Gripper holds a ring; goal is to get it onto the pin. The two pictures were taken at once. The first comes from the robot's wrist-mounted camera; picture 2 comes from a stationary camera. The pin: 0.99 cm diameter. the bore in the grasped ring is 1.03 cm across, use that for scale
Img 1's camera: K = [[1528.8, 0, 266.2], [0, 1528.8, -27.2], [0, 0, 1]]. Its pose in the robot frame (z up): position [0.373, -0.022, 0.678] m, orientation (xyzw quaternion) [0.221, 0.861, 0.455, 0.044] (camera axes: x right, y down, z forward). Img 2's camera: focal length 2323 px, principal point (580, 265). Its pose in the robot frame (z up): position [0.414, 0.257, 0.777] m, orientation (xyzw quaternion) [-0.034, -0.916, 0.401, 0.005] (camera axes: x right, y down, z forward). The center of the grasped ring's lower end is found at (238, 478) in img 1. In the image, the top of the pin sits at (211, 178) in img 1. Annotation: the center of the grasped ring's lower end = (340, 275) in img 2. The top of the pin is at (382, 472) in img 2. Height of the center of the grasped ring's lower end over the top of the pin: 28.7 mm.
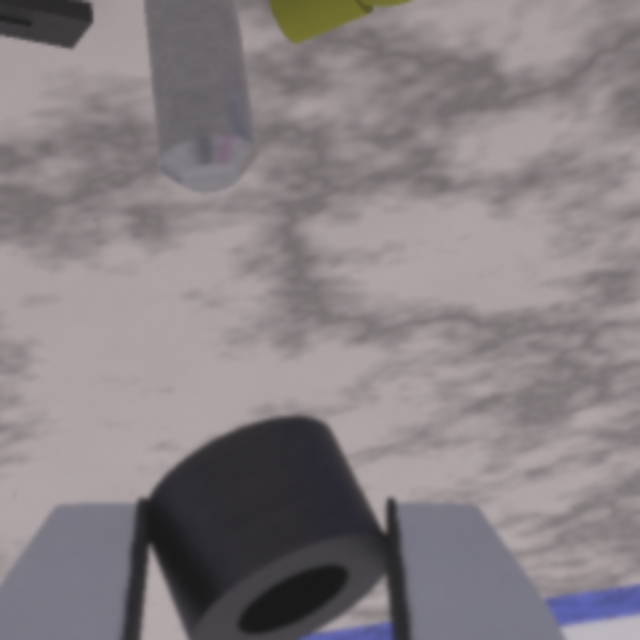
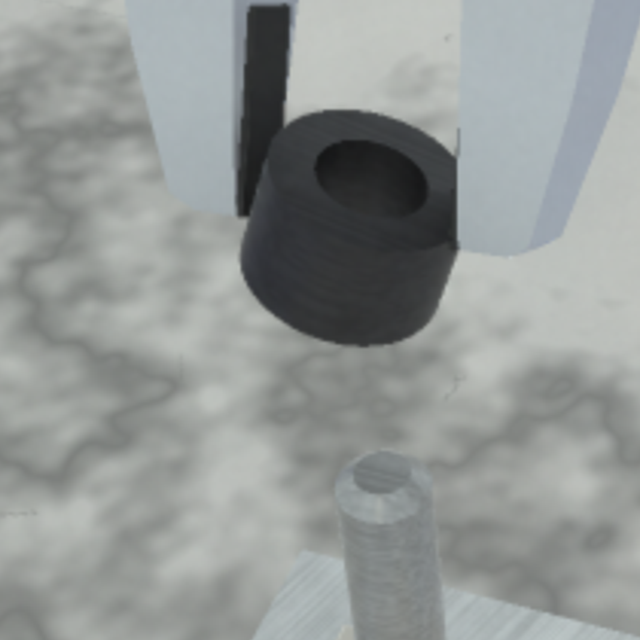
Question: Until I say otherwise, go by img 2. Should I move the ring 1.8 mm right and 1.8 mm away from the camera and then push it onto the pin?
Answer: No. Tilt the ring's tail end 19° left, pivoting on its leading end. Then make that move, and push it straight on.
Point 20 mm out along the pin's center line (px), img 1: (234, 372)
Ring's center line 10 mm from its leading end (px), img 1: (284, 580)
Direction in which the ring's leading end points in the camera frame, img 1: [-0.40, -0.65, 0.64]
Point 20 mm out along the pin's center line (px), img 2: (365, 328)
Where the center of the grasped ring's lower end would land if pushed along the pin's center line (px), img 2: (365, 488)
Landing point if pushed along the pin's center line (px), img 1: (205, 190)
